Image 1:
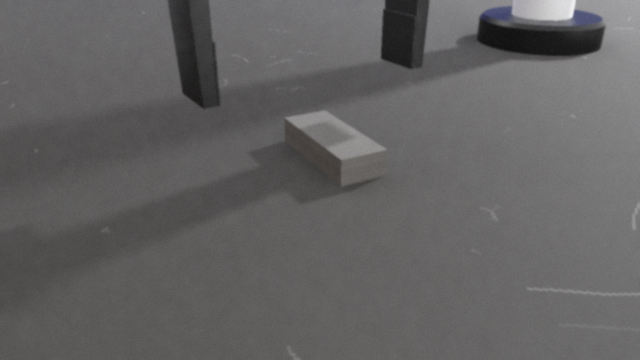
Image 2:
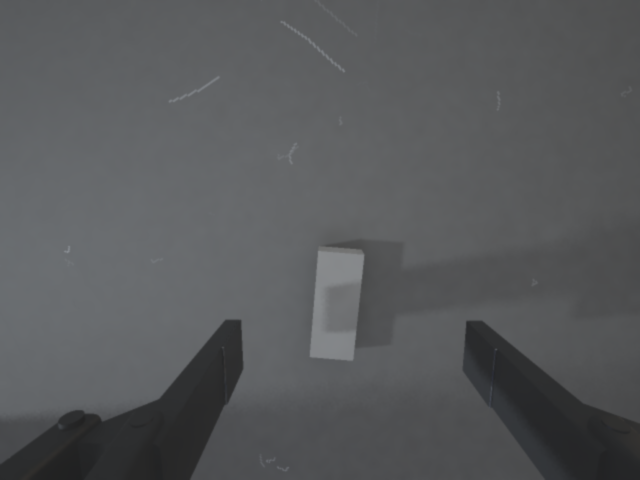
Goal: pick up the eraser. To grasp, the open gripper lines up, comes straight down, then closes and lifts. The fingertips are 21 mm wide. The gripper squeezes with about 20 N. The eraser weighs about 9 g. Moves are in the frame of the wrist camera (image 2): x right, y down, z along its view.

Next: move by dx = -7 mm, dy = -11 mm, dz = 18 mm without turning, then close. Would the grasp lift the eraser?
No

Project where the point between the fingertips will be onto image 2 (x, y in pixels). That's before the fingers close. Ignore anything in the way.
(333, 307)
